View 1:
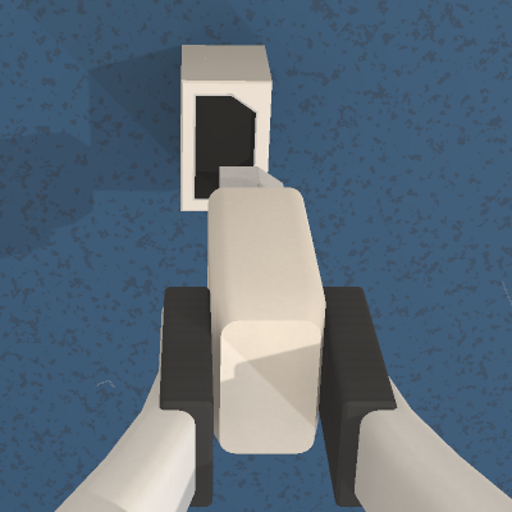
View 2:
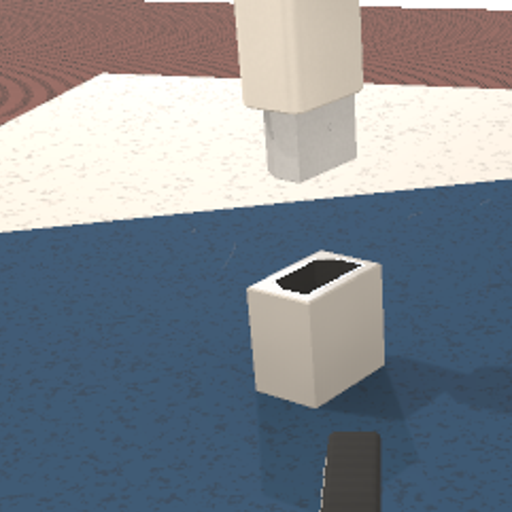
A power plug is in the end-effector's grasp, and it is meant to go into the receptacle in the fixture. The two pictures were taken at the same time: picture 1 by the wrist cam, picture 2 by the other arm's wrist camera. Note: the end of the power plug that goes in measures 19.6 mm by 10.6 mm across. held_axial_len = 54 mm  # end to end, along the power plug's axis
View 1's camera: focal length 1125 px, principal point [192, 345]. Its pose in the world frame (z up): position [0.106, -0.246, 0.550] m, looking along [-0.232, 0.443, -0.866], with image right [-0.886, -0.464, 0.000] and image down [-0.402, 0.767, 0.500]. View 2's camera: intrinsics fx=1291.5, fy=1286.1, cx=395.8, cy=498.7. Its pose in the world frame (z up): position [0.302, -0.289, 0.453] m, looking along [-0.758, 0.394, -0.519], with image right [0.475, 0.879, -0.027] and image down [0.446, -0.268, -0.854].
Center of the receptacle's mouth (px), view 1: [224, 148]
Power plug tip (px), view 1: [250, 220]
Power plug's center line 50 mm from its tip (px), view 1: [267, 372]
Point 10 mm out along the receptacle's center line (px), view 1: [226, 168]
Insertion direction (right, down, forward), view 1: [0.00, -0.50, 0.87]
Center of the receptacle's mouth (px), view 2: [315, 274]
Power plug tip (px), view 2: [308, 167]
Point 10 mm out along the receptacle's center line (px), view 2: [312, 229]
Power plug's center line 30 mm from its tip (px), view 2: [299, 15]
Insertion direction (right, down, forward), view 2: [0.03, 0.85, 0.52]
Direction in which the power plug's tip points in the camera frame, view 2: [0.03, 0.85, 0.52]
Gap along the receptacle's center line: 21.2 mm
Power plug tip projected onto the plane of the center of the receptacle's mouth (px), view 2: [314, 264]
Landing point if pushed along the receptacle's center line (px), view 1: [245, 174]

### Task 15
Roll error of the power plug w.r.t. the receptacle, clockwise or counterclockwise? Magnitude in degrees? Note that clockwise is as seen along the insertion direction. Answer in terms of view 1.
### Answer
Counterclockwise, 1°

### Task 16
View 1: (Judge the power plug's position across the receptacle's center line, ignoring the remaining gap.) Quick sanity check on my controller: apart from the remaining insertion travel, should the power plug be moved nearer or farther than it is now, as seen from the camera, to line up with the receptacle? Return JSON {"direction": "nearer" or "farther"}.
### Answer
{"direction": "nearer"}

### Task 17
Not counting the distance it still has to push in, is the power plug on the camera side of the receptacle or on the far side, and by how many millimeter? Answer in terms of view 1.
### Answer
On the far side, 5.4 mm.

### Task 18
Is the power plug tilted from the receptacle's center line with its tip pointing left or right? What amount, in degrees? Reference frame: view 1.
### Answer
0°

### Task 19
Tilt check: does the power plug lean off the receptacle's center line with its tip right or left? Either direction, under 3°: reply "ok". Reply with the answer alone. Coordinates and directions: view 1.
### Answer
ok
